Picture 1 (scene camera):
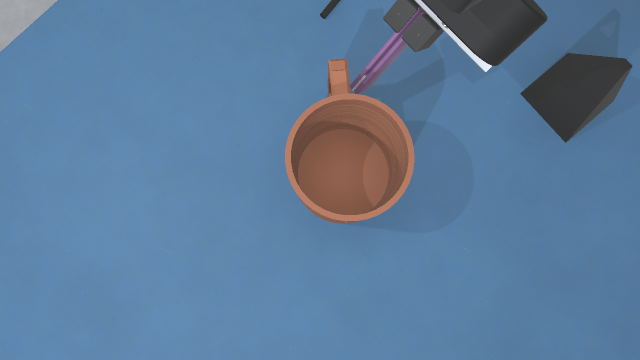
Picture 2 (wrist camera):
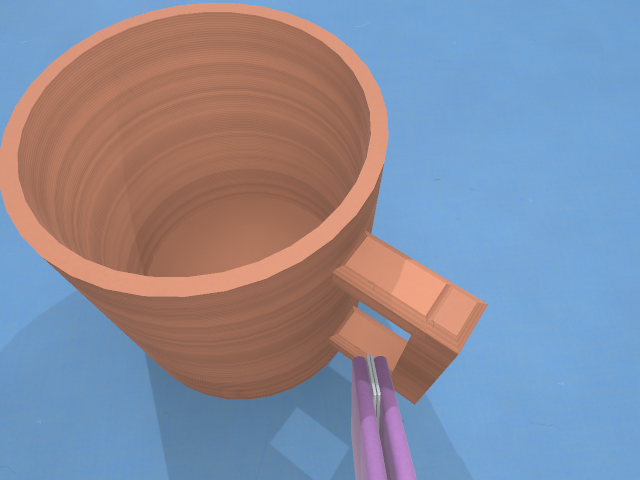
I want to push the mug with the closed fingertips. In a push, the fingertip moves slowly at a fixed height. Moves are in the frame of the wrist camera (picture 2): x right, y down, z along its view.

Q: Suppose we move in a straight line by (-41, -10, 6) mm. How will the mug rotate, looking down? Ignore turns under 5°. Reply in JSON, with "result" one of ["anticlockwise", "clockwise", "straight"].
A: {"result": "clockwise"}

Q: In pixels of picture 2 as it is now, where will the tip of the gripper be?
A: (200, 349)

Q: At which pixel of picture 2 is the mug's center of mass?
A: (250, 247)

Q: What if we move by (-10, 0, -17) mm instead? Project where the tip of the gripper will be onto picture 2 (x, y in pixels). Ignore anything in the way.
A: (327, 424)
